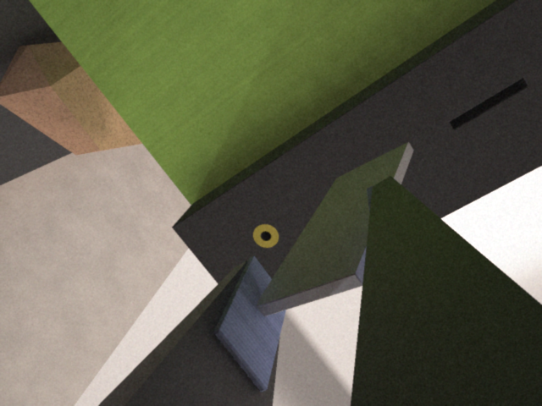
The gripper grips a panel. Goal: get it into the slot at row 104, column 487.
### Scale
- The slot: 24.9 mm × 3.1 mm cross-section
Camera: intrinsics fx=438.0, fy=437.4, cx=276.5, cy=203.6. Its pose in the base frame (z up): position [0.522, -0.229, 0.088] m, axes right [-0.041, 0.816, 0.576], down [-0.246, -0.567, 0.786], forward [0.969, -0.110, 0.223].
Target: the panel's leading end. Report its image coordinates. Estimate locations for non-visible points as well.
[373, 164]
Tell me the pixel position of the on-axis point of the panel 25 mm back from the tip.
[352, 205]
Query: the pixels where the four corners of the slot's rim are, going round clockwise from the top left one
[449, 122], [523, 77], [528, 86], [453, 129]
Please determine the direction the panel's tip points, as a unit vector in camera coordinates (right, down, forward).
[0.39, -0.48, 0.79]
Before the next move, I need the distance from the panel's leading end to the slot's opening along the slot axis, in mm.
24.9
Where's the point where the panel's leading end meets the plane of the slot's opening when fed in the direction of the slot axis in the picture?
[369, 143]
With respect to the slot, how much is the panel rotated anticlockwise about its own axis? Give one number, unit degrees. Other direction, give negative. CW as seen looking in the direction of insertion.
0
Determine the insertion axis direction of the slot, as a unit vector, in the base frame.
[0.97, 0.23, 0.00]
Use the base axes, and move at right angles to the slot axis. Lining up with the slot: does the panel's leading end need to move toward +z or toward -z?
+z
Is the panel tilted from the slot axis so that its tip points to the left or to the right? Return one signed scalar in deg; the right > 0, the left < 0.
14
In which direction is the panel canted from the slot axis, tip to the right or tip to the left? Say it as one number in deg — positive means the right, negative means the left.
14
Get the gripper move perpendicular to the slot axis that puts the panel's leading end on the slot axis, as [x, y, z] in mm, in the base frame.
[-8.6, 37.0, 9.6]
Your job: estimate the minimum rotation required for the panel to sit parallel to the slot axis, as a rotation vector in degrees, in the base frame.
[0, 1, -17]
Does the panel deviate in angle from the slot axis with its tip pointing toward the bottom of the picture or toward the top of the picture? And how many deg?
9° up
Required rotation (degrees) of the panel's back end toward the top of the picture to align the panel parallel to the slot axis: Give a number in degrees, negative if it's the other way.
9
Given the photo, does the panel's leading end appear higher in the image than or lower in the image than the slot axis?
Lower
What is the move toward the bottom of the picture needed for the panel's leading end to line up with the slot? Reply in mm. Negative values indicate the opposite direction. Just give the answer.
-14.4
